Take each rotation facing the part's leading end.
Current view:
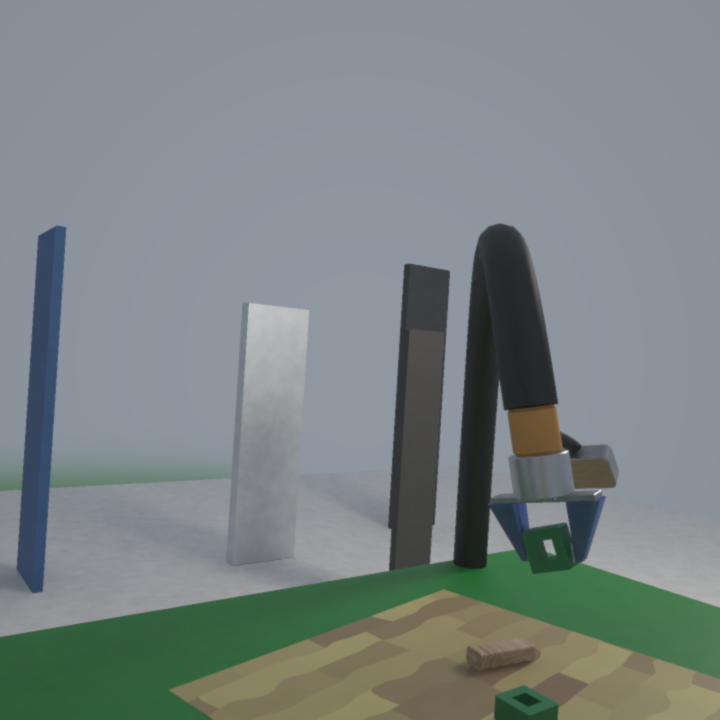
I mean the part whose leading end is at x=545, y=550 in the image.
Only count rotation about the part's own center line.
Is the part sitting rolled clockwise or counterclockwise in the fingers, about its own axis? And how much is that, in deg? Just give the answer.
9° counterclockwise

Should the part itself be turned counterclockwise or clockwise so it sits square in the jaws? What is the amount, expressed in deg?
9° clockwise

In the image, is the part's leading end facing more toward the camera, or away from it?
toward
